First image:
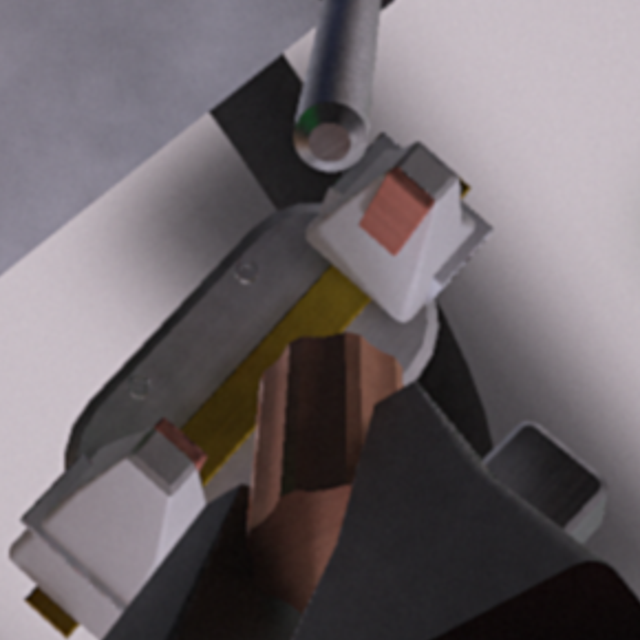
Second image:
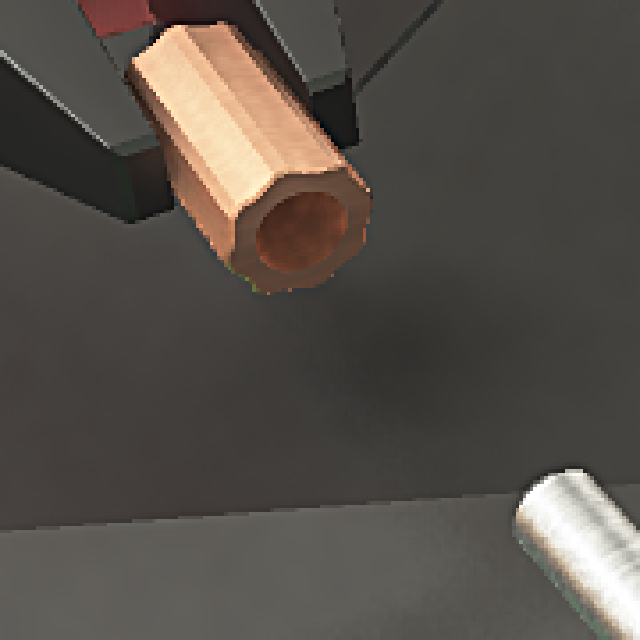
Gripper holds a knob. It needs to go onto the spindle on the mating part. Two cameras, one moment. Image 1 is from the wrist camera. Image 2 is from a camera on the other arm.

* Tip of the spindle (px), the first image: (329, 143)
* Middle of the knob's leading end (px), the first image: (334, 391)
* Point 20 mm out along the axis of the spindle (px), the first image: (317, 223)
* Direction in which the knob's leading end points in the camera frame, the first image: [0.00, -0.51, 0.86]
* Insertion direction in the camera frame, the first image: [0.06, -0.50, 0.86]
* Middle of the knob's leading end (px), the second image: (301, 231)
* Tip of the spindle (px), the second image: (544, 496)
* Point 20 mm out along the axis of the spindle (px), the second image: (430, 364)
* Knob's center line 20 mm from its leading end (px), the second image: (210, 109)
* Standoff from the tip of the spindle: 29.5 mm
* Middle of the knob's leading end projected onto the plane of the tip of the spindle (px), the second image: (469, 427)
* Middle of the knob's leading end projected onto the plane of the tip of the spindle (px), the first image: (349, 251)
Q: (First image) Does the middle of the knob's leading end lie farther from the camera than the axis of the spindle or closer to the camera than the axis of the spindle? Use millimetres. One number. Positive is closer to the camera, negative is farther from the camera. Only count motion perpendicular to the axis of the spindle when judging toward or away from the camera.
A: -13.1
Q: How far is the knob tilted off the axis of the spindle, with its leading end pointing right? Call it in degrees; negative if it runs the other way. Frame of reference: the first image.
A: -3
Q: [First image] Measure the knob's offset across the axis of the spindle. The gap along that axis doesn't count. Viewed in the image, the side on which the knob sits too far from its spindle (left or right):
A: Right
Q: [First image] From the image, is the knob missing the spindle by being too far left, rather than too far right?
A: No
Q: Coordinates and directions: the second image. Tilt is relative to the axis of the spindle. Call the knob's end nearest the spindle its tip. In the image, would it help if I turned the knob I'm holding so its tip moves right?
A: Yes
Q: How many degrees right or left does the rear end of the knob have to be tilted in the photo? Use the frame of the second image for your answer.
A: 3° left.
